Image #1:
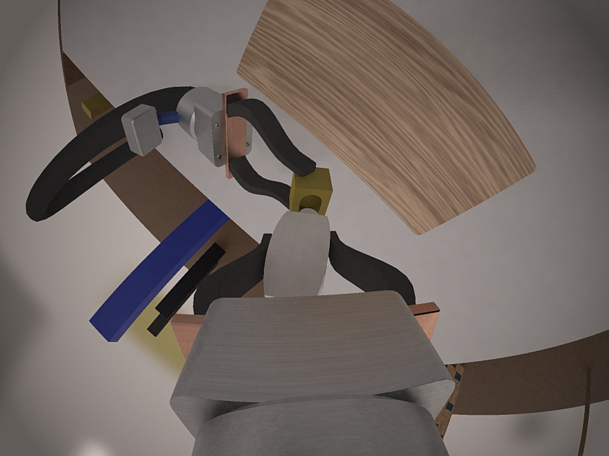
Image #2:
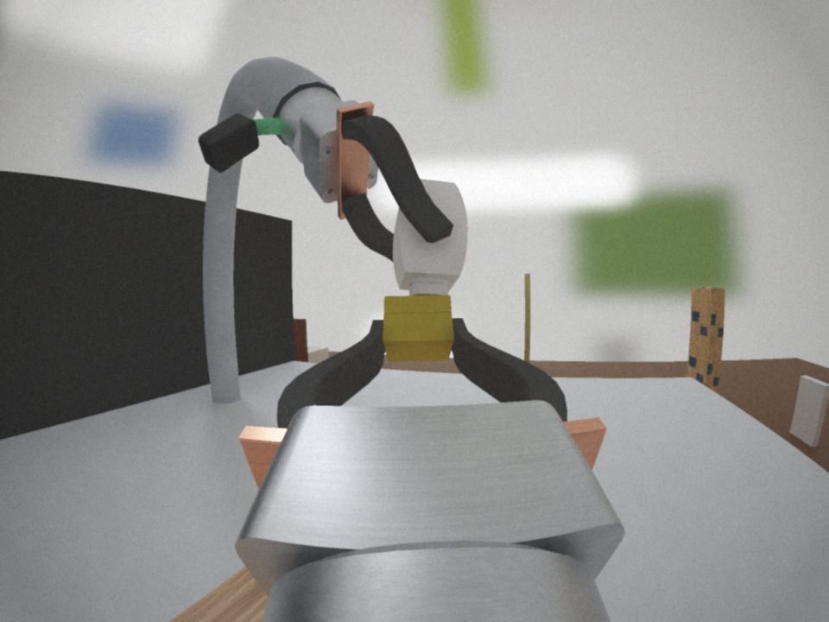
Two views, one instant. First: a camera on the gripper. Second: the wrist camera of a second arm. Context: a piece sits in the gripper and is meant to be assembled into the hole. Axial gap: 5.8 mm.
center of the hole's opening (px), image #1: [310, 205]
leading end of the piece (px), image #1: [308, 217]
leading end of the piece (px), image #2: [428, 298]
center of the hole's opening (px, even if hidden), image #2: [417, 308]
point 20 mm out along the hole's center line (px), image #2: [416, 276]
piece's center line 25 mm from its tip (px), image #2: [428, 254]
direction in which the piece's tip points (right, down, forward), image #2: [0.00, 0.96, -0.27]
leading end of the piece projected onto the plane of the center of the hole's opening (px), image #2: [429, 307]
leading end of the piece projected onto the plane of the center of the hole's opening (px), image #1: [308, 211]

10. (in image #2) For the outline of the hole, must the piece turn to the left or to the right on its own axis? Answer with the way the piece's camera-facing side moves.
left

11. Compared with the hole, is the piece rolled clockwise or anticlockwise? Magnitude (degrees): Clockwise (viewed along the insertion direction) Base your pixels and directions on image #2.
9 degrees anticlockwise

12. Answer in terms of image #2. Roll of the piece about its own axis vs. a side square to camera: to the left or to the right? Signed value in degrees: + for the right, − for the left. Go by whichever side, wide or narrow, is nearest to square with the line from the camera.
+11

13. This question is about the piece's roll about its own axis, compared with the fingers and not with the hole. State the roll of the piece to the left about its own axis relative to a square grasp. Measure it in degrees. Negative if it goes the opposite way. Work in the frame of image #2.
0

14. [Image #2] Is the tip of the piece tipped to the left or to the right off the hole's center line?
left

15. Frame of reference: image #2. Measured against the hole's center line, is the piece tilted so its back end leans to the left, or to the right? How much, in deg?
2 degrees right

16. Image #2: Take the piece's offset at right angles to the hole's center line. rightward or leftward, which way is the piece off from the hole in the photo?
rightward

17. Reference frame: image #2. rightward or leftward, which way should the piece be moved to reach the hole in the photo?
leftward

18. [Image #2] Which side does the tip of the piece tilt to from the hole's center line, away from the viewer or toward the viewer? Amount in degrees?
12 degrees away

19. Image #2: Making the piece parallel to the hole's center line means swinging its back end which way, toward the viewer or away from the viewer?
away

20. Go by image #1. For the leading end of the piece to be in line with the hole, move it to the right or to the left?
right
